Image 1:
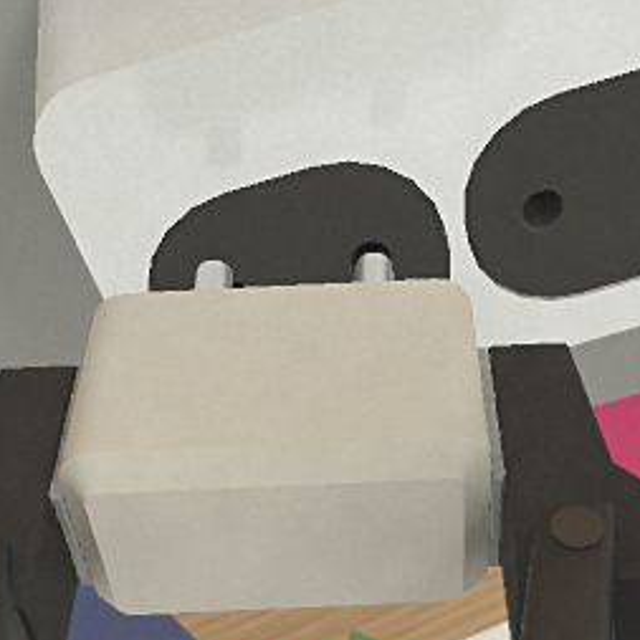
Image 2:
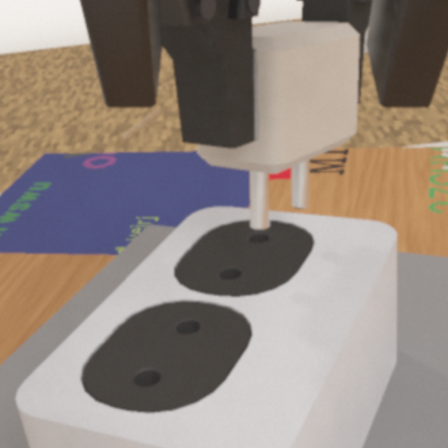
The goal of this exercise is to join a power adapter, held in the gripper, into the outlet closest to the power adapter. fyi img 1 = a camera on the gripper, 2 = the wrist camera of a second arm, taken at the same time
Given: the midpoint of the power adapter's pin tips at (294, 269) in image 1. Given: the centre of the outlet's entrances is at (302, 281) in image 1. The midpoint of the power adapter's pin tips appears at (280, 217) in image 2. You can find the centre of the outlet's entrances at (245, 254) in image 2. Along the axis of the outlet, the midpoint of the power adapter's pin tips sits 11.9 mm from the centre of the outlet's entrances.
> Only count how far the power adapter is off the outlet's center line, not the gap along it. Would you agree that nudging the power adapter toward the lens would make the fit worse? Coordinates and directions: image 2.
Yes
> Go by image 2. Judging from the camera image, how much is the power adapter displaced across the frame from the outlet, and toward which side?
9.7 mm toward the right
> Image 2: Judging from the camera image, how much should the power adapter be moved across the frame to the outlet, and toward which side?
9.7 mm toward the left
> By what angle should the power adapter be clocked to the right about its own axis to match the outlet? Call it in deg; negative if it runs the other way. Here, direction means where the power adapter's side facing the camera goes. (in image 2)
+10
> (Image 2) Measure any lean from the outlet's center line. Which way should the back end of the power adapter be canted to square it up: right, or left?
It should be canted left.
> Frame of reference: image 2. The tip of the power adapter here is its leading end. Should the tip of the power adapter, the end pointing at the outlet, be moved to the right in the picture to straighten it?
Yes
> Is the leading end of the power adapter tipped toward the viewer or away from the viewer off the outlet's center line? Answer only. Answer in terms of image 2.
Toward
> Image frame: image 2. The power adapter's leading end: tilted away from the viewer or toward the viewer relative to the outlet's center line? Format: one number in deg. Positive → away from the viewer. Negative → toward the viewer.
-8
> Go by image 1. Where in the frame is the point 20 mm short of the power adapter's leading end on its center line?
(289, 380)
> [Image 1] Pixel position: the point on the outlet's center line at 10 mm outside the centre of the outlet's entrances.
(313, 327)
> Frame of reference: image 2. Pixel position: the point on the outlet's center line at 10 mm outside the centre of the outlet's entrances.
(241, 219)
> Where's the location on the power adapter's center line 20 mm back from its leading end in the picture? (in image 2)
(280, 135)
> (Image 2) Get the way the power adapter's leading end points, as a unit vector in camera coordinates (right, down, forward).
[0.03, 0.93, 0.36]
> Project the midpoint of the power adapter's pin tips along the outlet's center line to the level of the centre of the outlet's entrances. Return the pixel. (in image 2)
(284, 259)
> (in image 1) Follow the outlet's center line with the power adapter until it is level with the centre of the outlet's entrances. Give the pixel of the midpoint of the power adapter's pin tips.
(282, 214)
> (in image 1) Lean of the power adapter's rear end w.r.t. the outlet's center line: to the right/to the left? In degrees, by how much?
Left, 9°
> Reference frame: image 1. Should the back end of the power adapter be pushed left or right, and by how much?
Right, 9°
